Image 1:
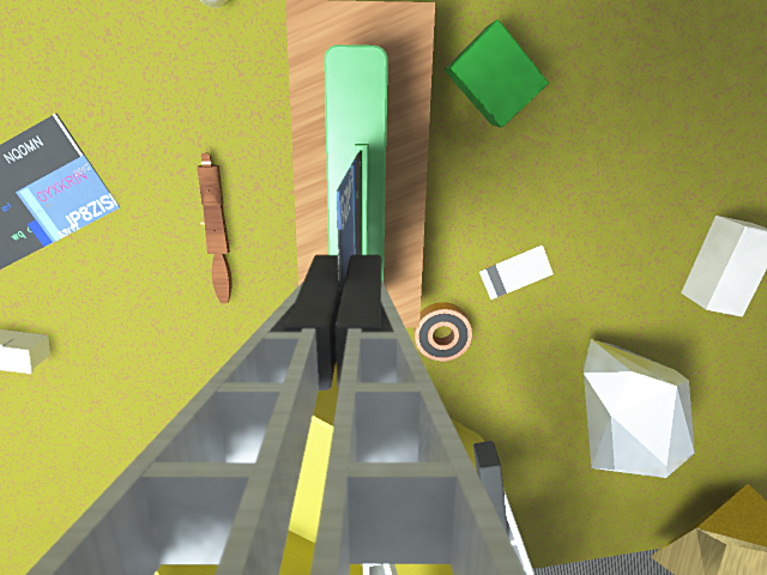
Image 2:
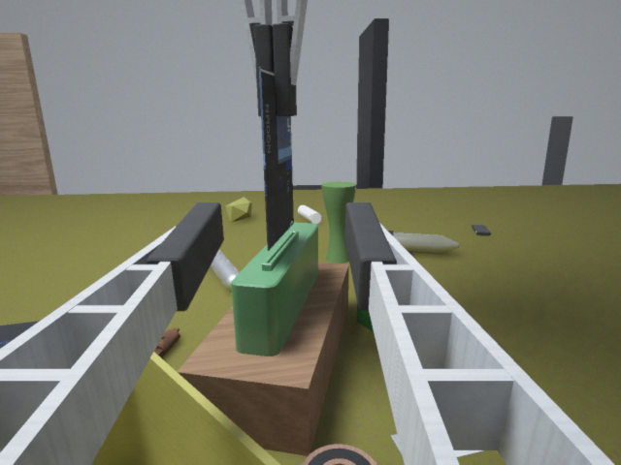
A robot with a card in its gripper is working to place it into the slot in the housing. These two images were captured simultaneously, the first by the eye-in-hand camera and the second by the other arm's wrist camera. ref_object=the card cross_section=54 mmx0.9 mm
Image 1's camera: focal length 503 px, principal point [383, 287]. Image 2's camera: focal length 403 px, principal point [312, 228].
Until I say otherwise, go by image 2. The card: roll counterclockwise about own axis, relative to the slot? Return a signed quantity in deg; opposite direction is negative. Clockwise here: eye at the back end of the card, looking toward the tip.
1

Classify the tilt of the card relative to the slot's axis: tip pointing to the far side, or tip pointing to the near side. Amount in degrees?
near side, 1°
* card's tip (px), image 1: [360, 224]
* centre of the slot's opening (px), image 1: [360, 221]
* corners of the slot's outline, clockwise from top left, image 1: [359, 153], [362, 153], [362, 283], [359, 282]
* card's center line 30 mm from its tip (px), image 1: [356, 245]
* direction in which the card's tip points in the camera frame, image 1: [0.01, -0.35, 0.94]
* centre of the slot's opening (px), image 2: [282, 245]
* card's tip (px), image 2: [282, 235]
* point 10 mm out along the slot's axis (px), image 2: [281, 228]
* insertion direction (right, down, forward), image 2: [0.01, 0.96, 0.28]
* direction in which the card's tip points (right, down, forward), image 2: [0.02, 0.96, 0.27]
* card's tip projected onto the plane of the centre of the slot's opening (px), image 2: [282, 245]
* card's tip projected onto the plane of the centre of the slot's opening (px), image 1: [361, 220]
